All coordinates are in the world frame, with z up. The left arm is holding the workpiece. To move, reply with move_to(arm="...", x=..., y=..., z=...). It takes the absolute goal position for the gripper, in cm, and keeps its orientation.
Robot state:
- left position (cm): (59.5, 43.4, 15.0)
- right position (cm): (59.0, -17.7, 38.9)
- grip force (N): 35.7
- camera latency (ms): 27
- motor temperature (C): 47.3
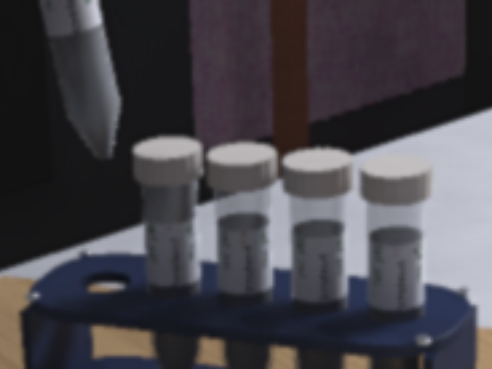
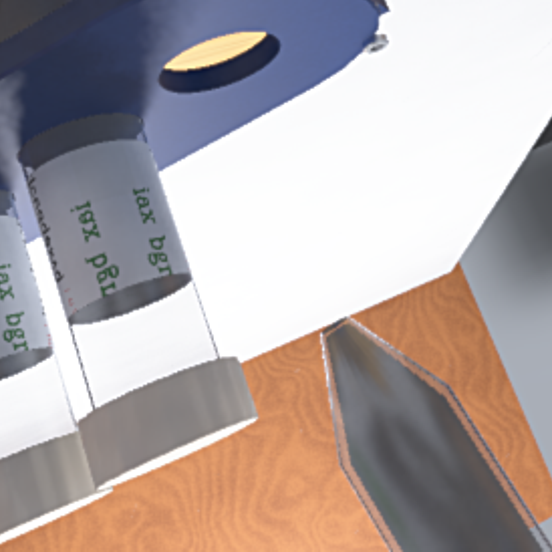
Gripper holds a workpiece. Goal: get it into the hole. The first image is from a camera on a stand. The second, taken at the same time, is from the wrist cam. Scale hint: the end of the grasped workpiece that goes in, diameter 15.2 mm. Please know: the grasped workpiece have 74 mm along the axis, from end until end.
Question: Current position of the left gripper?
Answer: (59.5, 43.4, 15.0)
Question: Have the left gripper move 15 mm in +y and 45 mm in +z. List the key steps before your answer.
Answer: Now at (59.5, 43.4, 15.0)
Move by (0.0, 1.5, 4.5)
x: 59.5 + 0.0 = 59.5
y: 43.4 + 1.5 = 44.9
z: 15.0 + 4.5 = 19.5
=> move_to(arm="left", x=59.5, y=44.9, z=19.5)
